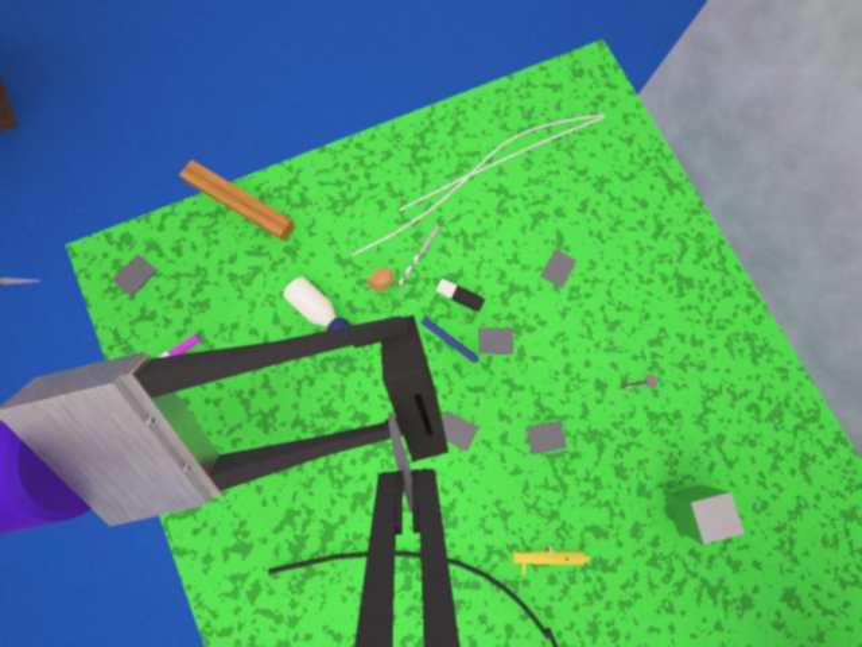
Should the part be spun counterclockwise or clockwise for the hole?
Counterclockwise
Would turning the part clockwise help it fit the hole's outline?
No.
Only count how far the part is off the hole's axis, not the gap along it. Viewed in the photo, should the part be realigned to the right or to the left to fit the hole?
Right
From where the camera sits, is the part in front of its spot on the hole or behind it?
behind
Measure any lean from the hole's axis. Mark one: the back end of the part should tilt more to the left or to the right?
left
